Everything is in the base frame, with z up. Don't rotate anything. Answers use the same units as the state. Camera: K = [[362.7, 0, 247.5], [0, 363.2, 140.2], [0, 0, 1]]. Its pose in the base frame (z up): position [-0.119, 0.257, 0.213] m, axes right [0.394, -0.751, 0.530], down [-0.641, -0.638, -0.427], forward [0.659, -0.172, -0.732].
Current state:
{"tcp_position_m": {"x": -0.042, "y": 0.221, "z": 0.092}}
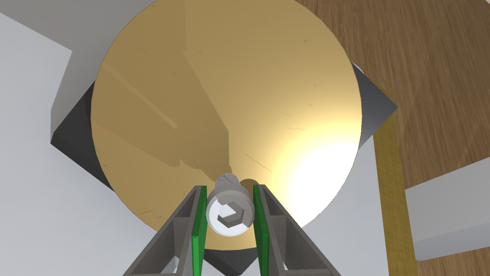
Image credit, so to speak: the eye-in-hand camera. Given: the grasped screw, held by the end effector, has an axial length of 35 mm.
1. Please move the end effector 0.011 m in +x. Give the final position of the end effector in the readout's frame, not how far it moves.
{"x": -0.031, "y": 0.221, "z": 0.092}
